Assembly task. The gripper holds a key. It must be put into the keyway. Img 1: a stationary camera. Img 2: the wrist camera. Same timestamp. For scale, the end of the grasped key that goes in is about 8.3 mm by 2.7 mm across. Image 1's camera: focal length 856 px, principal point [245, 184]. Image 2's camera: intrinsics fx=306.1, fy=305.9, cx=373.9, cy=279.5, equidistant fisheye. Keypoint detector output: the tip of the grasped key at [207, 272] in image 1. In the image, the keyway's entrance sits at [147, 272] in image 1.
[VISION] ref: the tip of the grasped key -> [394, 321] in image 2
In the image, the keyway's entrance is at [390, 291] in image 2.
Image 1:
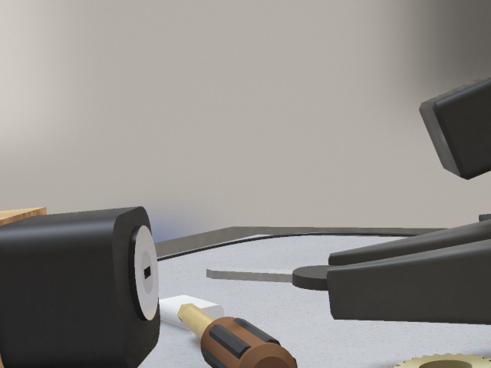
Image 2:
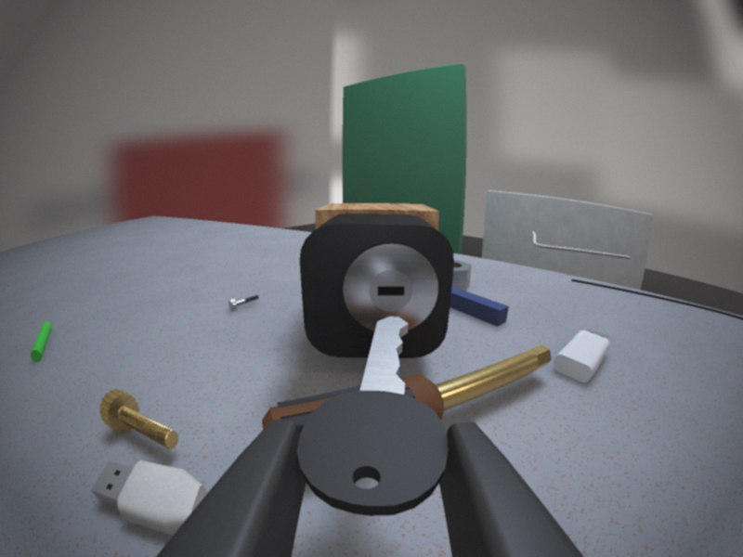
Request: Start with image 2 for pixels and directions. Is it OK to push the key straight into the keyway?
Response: No. Swing the key's rear end 8 deg to the right and 5 deg toward the viewer, pivoting on its tip. Shift the key 1.4 mm toward the viewer. Then slide it straight in.

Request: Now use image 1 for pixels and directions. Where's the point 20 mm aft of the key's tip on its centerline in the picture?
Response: [267, 274]

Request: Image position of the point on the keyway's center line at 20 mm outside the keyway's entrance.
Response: [207, 267]

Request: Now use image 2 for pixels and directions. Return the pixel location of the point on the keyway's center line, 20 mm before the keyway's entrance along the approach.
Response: [394, 316]

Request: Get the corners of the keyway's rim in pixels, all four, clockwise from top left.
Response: [377, 286], [404, 286], [404, 295], [377, 295]

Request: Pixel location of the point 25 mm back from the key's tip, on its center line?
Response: [383, 385]

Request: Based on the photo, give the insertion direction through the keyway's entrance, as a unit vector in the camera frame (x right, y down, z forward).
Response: [0.01, -0.30, 0.95]

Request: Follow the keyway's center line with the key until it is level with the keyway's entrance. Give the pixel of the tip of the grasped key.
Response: [390, 295]

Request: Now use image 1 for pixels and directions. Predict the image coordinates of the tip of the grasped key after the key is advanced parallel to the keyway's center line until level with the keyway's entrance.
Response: [147, 276]
